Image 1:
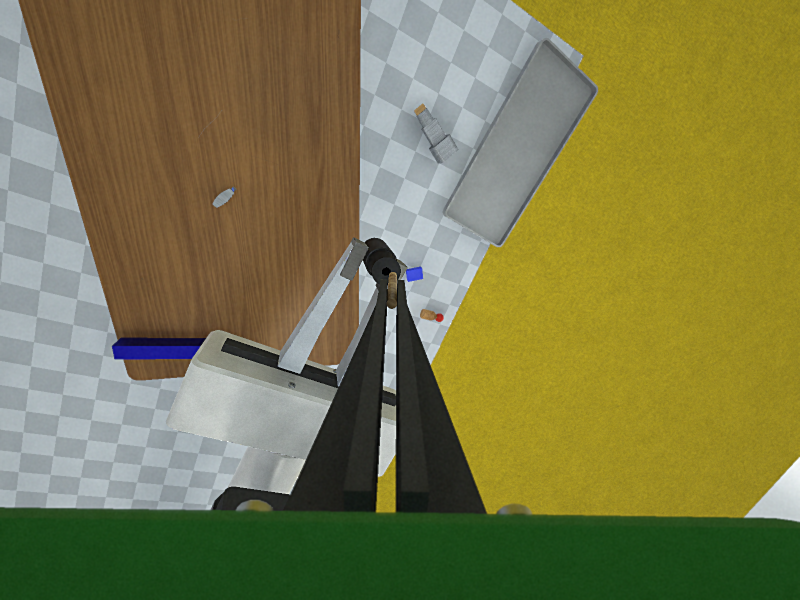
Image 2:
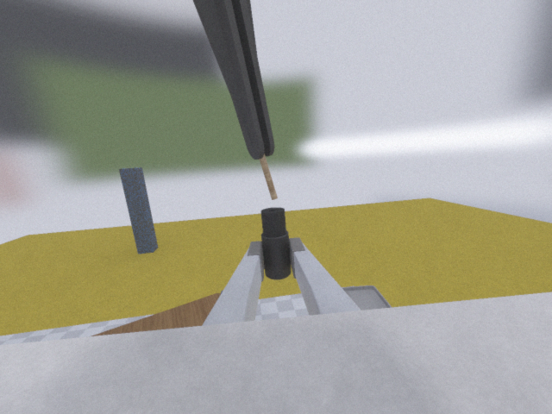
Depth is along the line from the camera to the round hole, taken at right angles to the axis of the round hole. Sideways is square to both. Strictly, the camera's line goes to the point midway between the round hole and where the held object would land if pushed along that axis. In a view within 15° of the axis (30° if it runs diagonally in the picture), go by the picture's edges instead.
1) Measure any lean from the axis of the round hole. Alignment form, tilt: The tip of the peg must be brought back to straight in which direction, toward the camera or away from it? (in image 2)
The tip must be brought back 2.1° toward the camera.
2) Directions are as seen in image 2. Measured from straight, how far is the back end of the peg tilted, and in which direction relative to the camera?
2.1°, toward the camera
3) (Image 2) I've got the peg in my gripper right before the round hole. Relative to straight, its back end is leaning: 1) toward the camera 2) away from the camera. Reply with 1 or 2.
1
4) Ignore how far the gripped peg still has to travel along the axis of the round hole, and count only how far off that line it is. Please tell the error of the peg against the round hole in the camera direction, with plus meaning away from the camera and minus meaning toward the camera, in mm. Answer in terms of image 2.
+1.0 mm
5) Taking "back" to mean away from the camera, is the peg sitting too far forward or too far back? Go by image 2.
too far back
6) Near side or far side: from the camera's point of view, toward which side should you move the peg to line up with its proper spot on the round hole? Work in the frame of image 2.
Near side
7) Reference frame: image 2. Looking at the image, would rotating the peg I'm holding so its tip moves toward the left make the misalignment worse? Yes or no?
No
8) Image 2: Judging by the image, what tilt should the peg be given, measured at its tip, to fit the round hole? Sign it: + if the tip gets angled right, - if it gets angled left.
-11.9°
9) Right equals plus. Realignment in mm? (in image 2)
-2.2 mm
